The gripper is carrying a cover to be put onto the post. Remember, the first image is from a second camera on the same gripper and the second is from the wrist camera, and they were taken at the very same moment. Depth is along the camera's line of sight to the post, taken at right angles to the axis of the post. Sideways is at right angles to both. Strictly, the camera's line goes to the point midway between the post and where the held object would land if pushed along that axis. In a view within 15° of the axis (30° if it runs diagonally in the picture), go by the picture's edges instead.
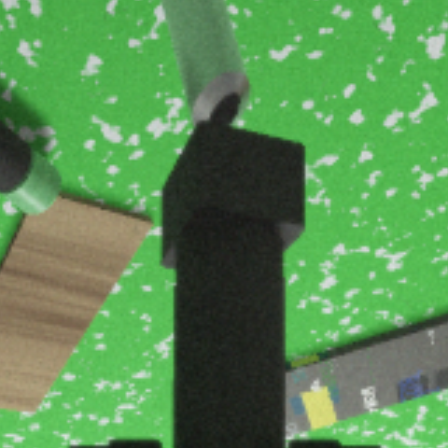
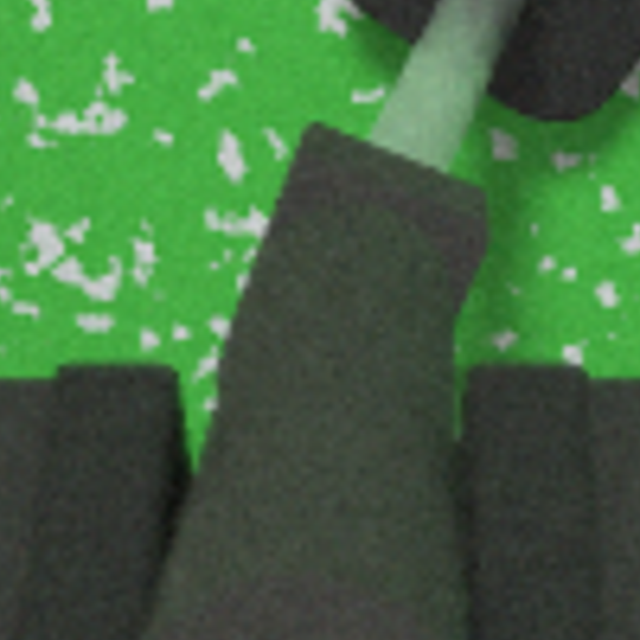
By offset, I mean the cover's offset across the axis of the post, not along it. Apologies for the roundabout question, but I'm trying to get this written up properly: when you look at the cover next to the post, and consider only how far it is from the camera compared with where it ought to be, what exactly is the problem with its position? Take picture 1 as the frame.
It's too far from the camera

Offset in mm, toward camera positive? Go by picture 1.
-1.3 mm

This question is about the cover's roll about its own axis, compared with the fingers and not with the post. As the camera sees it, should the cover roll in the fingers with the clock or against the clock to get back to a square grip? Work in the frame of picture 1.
against the clock

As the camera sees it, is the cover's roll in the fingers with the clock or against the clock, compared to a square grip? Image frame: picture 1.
with the clock

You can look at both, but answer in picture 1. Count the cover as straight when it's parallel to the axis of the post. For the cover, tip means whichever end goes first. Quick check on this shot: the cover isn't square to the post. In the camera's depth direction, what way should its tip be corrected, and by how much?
Away from the camera, 13.6°

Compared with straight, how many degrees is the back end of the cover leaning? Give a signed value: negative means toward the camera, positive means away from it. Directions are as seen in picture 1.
+13.6°

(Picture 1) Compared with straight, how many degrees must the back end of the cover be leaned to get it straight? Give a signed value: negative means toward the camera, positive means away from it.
-13.6°

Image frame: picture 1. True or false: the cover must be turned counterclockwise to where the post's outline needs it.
False

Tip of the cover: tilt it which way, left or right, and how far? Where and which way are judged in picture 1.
14.6° to the left

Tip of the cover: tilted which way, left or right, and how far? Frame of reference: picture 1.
14.6° to the right

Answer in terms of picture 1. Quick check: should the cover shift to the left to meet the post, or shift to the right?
It should shift to the right.
